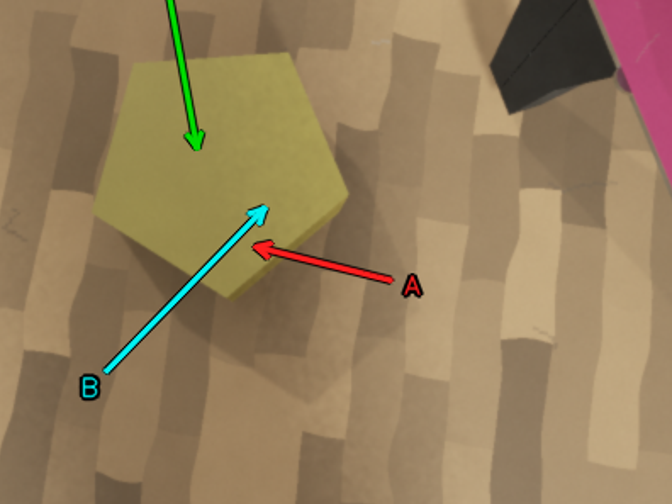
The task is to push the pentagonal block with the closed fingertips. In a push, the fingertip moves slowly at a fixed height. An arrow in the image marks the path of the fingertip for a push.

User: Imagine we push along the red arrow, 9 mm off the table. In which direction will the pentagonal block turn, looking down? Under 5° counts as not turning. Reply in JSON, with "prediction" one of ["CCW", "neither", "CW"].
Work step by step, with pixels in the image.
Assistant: The push goes from [390, 280] to [255, 246].
In the image, it goes mostly left.
The center of mass is at [221, 174]. Projected to the push's height, it's at [223, 178].
The push's line passes below the center of mass.
Pushing left, below the center of mass, turns it clockwise.
Answer: {"prediction": "CW"}
